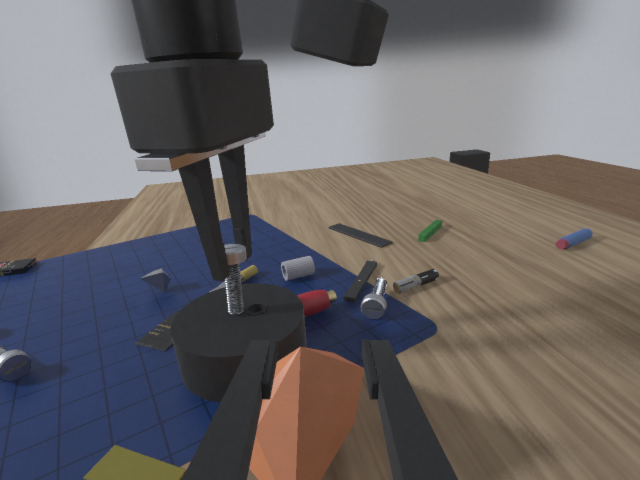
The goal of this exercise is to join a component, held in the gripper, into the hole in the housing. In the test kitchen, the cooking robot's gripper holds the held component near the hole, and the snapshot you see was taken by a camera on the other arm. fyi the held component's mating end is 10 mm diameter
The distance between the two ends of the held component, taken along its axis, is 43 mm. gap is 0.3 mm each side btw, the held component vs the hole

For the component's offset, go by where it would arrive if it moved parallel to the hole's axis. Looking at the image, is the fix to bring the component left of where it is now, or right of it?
The fix is to bring it right.
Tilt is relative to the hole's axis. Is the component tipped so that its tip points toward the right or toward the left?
Its tip points toward the left.
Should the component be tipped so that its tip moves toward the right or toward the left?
Its tip should move toward the right.
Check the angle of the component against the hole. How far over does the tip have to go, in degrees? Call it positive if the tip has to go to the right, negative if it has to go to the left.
+3°
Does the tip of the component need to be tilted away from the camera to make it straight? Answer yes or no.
yes
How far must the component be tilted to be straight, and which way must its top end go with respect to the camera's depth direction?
4 degrees, top end toward the camera
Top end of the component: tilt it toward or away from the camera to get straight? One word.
toward
